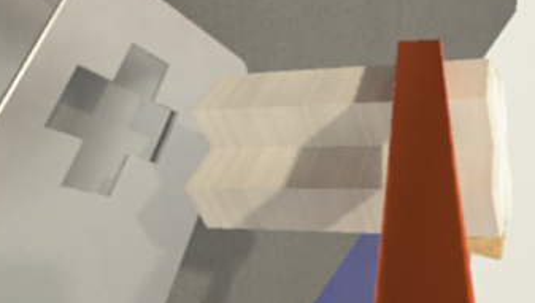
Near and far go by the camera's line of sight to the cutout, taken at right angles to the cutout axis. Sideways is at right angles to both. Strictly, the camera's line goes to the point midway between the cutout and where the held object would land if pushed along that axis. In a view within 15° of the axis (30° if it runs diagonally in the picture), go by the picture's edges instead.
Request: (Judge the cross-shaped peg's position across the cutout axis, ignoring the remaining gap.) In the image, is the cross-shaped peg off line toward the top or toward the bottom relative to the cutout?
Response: Toward the bottom
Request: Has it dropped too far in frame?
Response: Yes
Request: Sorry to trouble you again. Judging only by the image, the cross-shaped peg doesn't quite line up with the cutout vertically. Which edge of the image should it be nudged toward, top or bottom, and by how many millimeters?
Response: Top, 2.5 mm
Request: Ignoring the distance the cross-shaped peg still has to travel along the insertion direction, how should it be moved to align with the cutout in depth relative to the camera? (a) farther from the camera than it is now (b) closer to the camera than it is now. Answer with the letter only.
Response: b
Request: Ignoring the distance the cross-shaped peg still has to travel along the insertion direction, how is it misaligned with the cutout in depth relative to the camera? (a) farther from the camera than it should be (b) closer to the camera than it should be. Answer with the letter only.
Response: a
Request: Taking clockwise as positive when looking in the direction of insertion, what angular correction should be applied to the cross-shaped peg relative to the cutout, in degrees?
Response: -31°
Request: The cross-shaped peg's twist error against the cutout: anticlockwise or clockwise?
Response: The twist error is clockwise.
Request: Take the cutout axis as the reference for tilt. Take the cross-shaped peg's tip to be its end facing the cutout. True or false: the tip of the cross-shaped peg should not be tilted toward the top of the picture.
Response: False
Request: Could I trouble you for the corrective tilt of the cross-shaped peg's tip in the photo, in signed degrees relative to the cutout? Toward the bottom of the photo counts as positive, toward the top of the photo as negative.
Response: -10°
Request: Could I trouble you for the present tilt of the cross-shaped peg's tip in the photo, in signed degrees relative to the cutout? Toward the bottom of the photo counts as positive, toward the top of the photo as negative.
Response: +10°
